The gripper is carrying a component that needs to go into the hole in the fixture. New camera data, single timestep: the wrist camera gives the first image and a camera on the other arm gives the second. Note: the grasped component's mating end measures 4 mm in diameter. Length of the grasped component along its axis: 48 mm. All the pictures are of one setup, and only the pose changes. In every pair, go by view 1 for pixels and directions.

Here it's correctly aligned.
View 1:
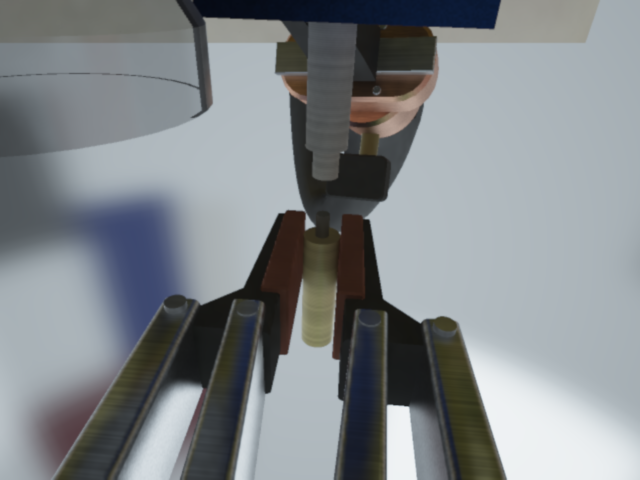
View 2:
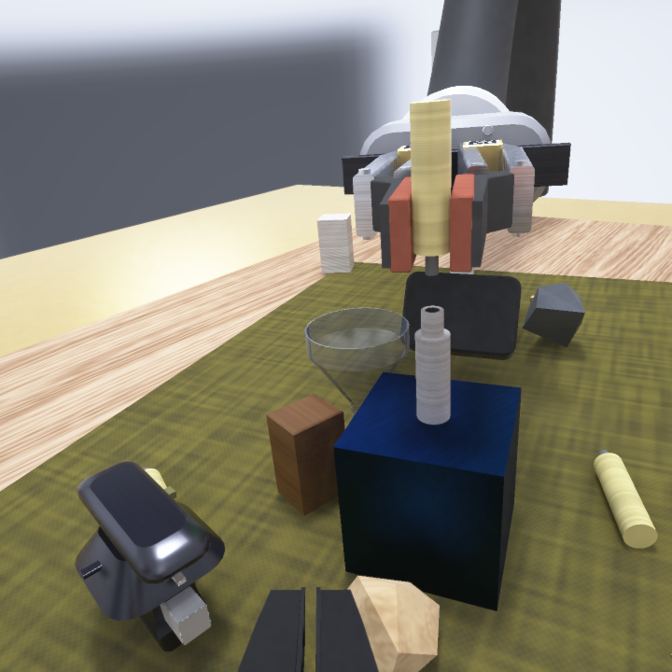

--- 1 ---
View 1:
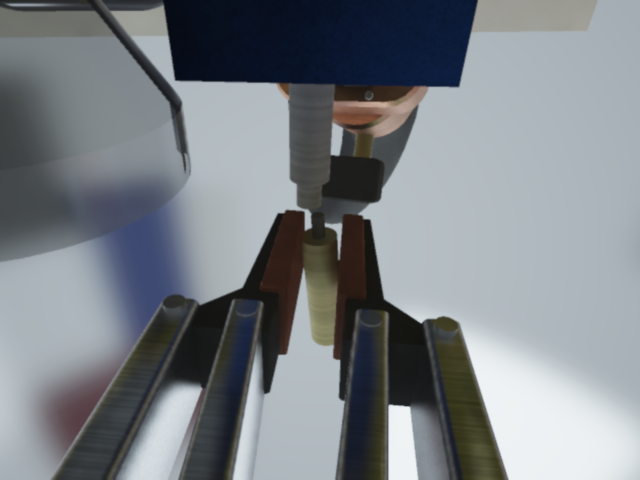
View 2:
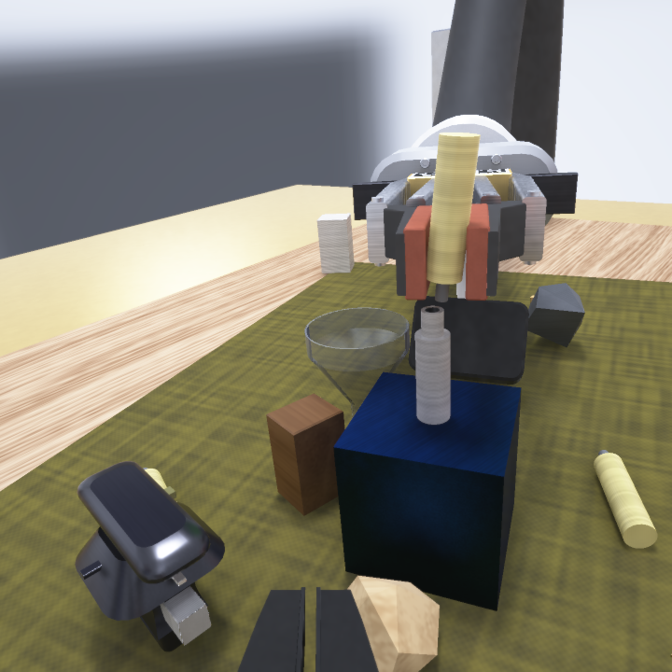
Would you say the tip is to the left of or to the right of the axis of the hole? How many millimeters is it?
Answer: 3 mm right
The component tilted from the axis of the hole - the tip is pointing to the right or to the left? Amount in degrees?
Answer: 6 degrees left
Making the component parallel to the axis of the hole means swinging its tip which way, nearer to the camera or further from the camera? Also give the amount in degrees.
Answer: 0 degrees
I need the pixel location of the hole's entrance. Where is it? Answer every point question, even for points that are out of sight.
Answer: (308, 203)

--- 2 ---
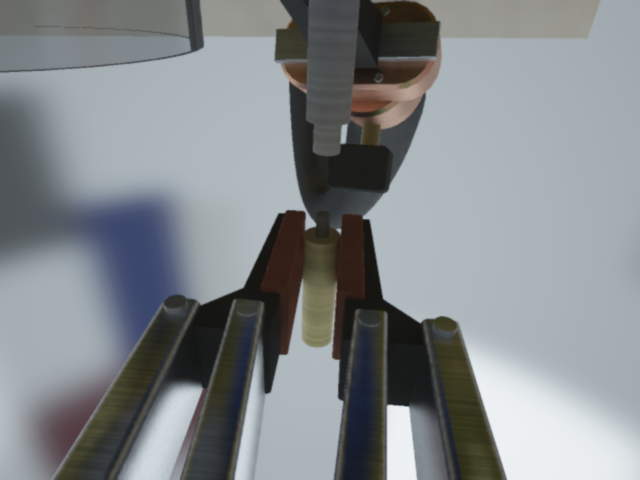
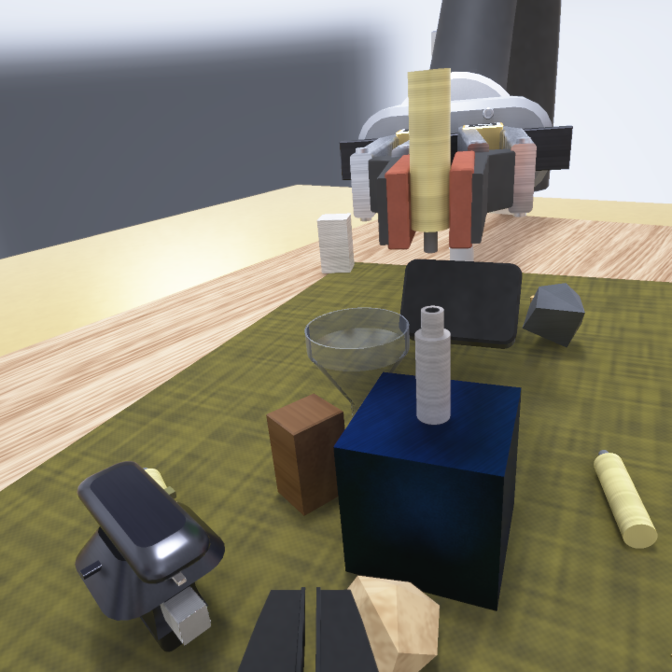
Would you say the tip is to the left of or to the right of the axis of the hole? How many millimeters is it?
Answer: 0 mm
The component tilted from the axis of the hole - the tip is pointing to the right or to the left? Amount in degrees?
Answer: 0 degrees
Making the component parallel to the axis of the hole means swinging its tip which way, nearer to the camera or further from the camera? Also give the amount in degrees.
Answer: 0 degrees
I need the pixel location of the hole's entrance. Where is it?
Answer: (326, 151)

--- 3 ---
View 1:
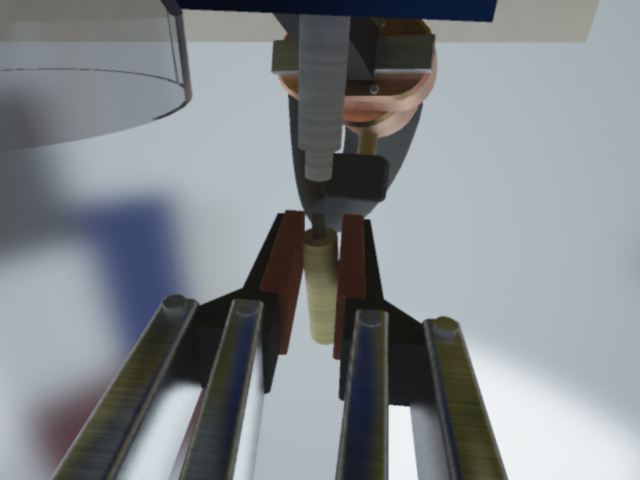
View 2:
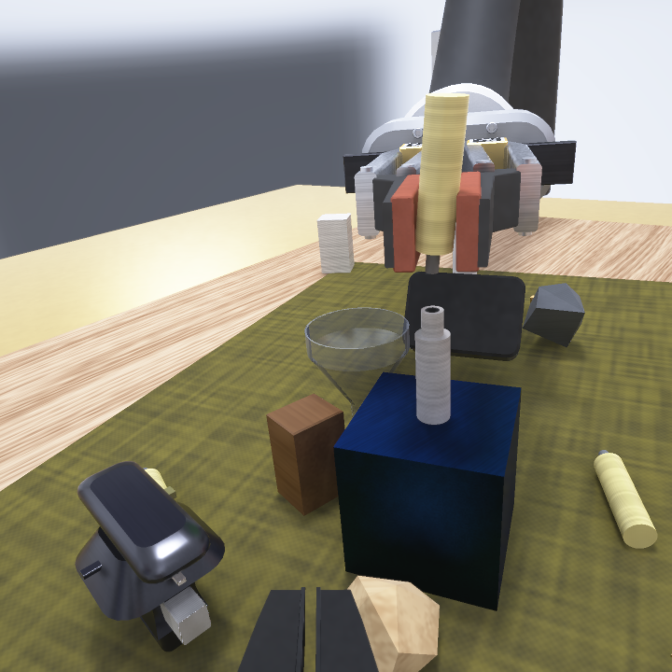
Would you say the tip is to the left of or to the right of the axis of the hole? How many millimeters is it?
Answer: 0 mm
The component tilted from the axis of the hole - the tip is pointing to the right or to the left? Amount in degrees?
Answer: 6 degrees left
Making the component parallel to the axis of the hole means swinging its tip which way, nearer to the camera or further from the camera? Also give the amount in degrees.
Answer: 3 degrees further
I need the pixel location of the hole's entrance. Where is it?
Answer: (318, 176)
